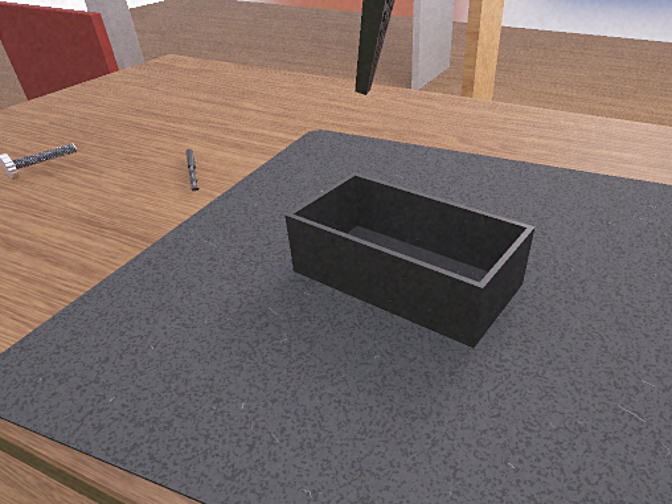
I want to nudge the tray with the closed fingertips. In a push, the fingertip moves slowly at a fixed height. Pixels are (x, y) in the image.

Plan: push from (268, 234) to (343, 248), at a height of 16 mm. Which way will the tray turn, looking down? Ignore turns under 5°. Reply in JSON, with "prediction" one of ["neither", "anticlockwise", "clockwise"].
{"prediction": "neither"}

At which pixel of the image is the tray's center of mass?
(406, 257)

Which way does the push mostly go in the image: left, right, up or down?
right
